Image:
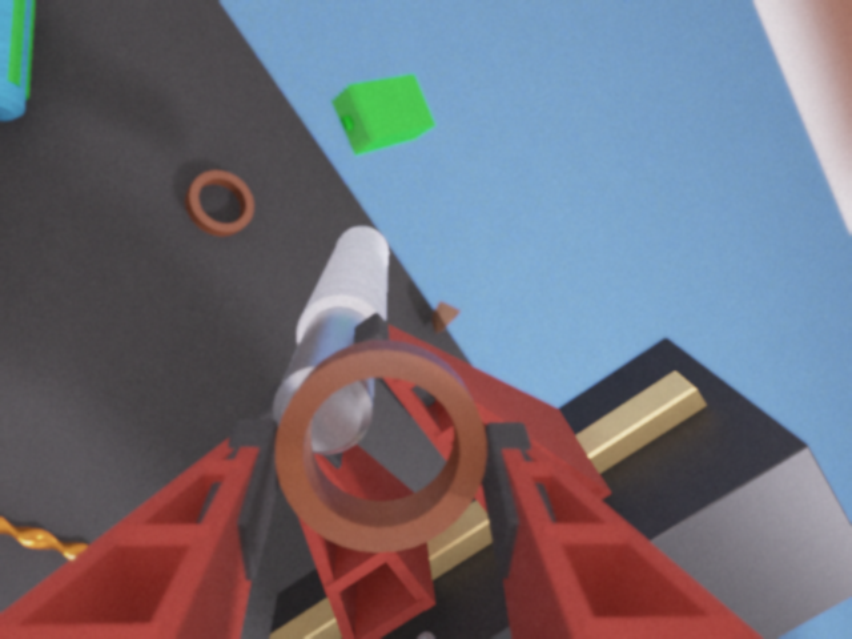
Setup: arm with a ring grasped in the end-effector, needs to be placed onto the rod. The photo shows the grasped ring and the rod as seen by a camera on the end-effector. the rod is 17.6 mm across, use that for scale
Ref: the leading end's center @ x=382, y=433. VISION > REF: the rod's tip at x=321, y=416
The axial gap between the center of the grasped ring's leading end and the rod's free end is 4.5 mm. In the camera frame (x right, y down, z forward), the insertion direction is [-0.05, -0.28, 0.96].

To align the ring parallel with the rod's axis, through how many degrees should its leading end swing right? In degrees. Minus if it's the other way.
-1
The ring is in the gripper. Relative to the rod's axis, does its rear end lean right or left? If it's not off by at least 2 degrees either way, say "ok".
ok
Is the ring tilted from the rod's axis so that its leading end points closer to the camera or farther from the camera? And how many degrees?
9 degrees farther
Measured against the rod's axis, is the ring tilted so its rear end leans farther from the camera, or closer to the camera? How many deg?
9 degrees closer
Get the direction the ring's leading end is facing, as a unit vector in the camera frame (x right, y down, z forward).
[-0.06, -0.12, 0.99]
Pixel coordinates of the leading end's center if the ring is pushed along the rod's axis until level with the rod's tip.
x=383, y=420
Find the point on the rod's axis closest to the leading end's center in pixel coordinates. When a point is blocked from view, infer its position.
x=318, y=429
